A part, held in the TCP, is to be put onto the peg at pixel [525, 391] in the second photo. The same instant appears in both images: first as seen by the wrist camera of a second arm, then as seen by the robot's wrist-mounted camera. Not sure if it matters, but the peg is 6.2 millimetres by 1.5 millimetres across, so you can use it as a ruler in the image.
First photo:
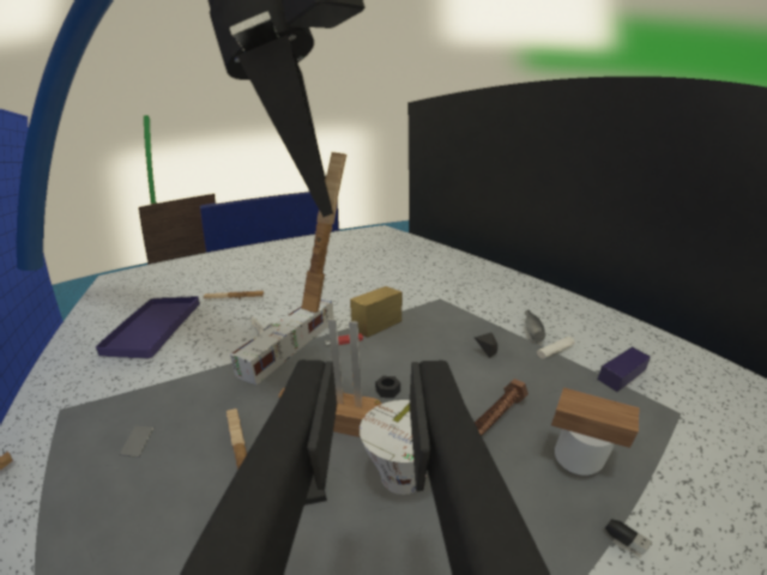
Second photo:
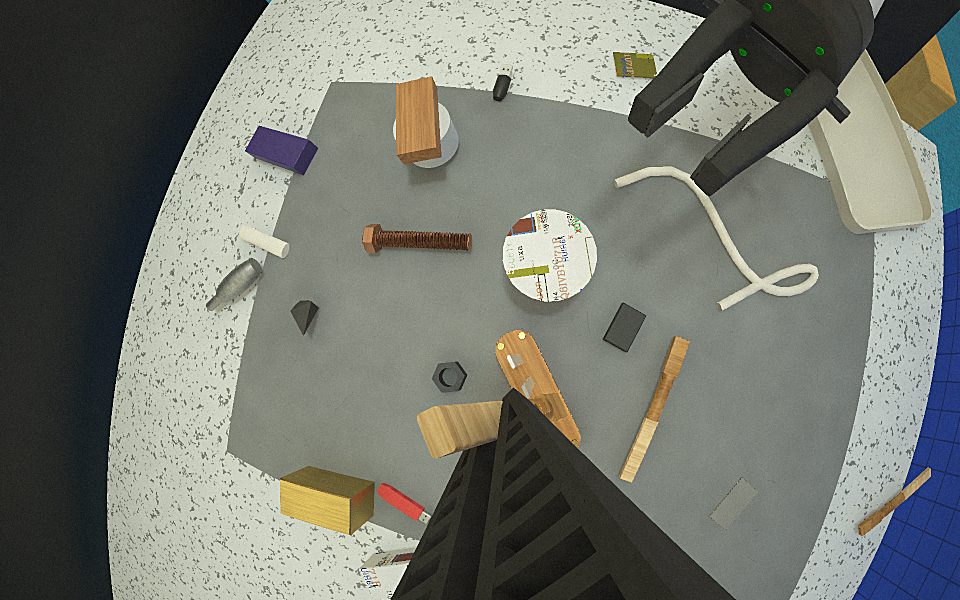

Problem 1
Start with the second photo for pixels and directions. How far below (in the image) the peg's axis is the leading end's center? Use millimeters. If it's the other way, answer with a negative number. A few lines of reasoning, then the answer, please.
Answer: Leading end at [556, 406], peg at [525, 391]
Gap along the axis ≈ 9.9 mm
Pushed straight on, it lands at [555, 403]
Its miss has a component of 12.1 px down in the image
Scale that way ≈ 2.28 px/mm
Offset = 12.1 / 2.28 = 5.3 mm
Answer: 5.3

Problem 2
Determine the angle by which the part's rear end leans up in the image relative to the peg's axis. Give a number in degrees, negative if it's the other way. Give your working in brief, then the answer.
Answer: Leading end at [556, 406]
50 mm back along its center line: [518, 415]
If it were straight, that would be at [560, 429]
The difference has a component of 13.2 px up in the image
At about 3.34 px/mm, that's 13.2 / 3.34 = 4.0 mm
Its rear end leans asin(4.0 / 50) = 5° that way, so its leading end points down in the image
Answer: 5

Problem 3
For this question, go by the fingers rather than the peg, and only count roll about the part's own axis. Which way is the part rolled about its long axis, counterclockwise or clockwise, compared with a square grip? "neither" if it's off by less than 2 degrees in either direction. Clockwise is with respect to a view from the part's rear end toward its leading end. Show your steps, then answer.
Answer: Across its leading end, its midline runs from [551, 395] to [561, 418]
Square in the fingers, that would run from [547, 397] to [565, 416]
So it's rolled about 19° clockwise
Answer: clockwise

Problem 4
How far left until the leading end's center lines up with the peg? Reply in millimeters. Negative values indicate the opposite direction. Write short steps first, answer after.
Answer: Leading end at [556, 406], peg at [525, 391]
Gap along the axis ≈ 9.9 mm
Pushed straight on, it lands at [555, 403]
Its miss has a component of 30.4 px right
Scale that way ≈ 2.31 px/mm
Offset = 30.4 / 2.31 = 13.2 mm
Answer: 13.2

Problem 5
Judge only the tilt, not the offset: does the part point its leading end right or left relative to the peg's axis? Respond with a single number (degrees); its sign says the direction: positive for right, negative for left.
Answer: 14

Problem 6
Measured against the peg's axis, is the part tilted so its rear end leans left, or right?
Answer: left

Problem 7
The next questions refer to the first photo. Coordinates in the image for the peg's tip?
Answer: [332, 319]

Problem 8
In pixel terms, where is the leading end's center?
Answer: [310, 310]

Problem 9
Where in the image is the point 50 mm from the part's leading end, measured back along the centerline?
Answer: [323, 232]

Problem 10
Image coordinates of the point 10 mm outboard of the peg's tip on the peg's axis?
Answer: [330, 305]

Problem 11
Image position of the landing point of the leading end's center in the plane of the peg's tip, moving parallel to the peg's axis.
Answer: [311, 324]

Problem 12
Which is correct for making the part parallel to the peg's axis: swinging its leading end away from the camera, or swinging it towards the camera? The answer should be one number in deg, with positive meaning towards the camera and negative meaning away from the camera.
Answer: -5

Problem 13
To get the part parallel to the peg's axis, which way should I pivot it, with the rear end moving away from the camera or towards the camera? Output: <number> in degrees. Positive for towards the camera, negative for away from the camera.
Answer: 5

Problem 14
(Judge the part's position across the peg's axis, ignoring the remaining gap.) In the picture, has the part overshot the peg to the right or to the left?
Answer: It has overshot to the left.

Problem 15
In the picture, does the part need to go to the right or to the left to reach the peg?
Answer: It needs to go to the right.
